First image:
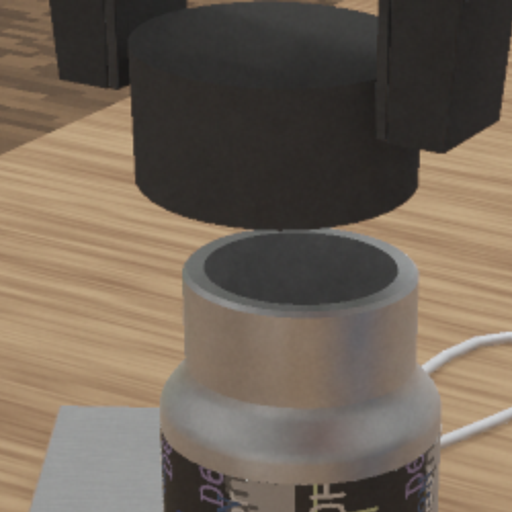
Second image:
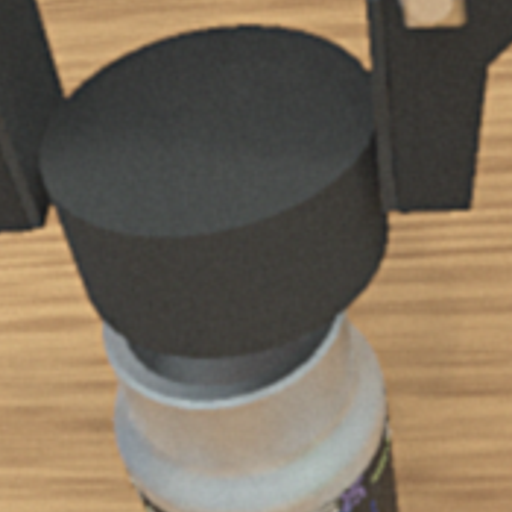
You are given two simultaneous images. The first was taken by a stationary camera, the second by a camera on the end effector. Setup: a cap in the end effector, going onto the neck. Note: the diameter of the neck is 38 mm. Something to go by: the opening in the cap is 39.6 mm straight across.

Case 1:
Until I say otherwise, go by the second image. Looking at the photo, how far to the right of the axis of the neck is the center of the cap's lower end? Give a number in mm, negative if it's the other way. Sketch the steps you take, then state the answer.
Leading end at [233, 238], neck at [221, 304]
Gap along the axis ≈ 13.8 mm
Pushed straight on, it lands at [248, 304]
Its miss has a component of 27.0 px right
Scale that way ≈ 6.59 px/mm
Offset = 27.0 / 6.59 = 4.1 mm
Answer: +4.1

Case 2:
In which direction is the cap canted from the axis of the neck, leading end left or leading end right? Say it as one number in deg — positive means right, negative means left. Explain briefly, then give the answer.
Leading end at [233, 238]
20 mm back along its center line: [208, 126]
If it were straight, that would be at [208, 127]
The difference has a component of 0.0 px right
At about 7.75 px/mm, that's 0.0 / 7.75 = 0.0 mm
Its back end leans asin(0.0 / 20) = 0° that way
Answer: 0

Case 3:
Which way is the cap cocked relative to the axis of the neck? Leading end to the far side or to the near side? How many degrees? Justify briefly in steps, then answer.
If it were straight, the cap would be seen about 47° from end-on
It's seen about 48° from end-on
Its back end leans 48 - 47 = 1° to the far side, so its leading end points to the near side
Answer: Near side, 1°

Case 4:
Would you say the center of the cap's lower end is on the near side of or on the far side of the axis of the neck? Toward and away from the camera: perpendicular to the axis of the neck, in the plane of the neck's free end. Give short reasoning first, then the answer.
The second image: leading end at [233, 238], neck at [221, 304]
The first image: leading end at [277, 178], neck at [301, 267]
Let g be the gap along the axis, d the offset away from the second image's camera, and s the offset to the right in the second image
s ≈ 4.1 mm
In the second image it looks 8.5 mm out along the axis: 0.69 g + 0.72 d - 0.01 s = 8.5
In the first image it looks 13.7 mm out along the axis: 0.93 g - 0.36 d + 0.08 s = 13.7
Solving: g = 13.8 mm, d = -1.4 mm
Answer: Near side
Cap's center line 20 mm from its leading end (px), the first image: [276, 52]
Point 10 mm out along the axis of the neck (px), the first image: [301, 207]
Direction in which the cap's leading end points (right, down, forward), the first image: [-0.05, 0.84, 0.54]
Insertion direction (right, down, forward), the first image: [-0.05, 0.85, 0.52]
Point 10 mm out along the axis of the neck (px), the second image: [208, 258]
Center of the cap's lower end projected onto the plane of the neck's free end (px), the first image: [278, 261]

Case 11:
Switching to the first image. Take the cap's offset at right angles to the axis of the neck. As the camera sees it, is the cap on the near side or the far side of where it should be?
the far side

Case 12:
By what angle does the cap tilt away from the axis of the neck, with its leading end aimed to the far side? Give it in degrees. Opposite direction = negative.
+1
